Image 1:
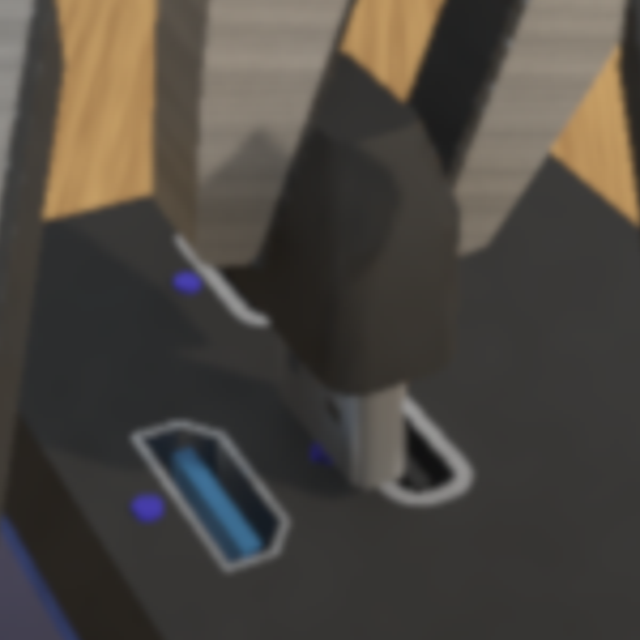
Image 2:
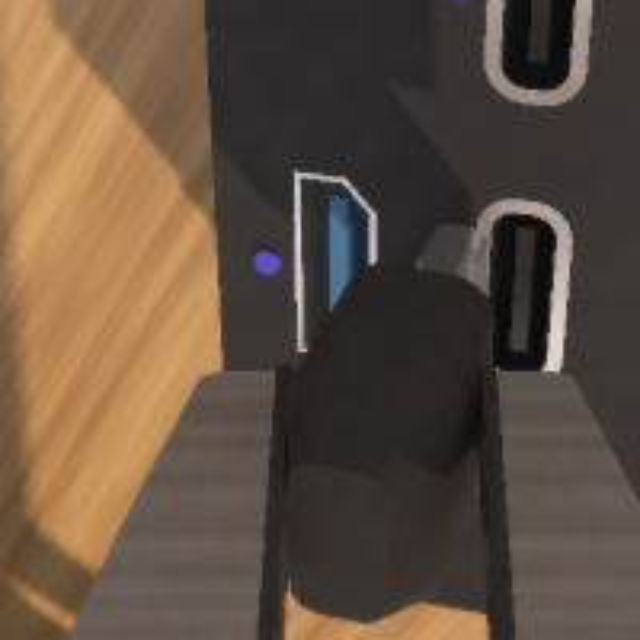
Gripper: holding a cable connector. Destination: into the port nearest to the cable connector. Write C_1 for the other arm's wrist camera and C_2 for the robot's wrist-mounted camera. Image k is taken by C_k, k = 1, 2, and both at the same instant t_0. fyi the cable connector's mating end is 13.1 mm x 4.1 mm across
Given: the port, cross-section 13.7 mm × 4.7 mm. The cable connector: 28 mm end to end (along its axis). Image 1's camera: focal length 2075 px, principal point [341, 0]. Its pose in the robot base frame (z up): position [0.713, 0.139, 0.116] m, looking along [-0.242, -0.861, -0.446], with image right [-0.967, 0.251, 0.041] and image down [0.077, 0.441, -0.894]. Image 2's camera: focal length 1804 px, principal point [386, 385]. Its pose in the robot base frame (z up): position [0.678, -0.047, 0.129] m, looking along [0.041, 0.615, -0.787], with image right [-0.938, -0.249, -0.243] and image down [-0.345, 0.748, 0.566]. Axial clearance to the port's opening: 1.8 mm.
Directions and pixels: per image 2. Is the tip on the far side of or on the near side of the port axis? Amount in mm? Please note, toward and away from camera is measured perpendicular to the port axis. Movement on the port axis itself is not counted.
1.2 mm to the far side
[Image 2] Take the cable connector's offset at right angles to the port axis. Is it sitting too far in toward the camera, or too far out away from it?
Too far out away from it
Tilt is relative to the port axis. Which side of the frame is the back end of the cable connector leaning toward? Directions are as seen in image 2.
Left
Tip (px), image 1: [339, 431]
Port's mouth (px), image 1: [388, 434]
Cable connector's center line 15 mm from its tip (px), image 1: [339, 255]
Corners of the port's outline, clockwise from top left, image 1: [314, 390], [369, 373], [465, 481], [408, 500]
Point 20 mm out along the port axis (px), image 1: [403, 197]
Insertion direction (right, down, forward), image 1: [-0.04, 0.89, 0.45]
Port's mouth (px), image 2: [519, 296]
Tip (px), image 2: [457, 302]
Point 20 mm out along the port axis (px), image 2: [461, 464]
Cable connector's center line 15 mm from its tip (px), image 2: [398, 423]
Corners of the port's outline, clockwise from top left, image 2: [492, 209], [558, 218], [545, 379], [483, 369]
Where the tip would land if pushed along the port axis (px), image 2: [463, 289]
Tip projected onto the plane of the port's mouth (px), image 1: [338, 451]
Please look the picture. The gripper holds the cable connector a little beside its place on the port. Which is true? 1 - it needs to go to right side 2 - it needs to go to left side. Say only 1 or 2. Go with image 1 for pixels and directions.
1
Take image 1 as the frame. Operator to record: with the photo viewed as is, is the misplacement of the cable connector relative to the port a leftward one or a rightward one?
Leftward
